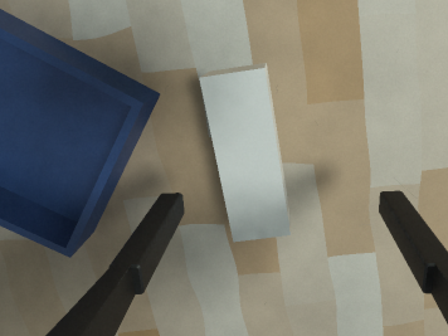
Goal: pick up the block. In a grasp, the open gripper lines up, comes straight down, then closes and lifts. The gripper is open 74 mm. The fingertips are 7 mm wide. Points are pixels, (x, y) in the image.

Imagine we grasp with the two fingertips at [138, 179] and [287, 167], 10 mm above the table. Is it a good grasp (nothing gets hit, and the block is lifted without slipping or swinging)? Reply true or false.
true
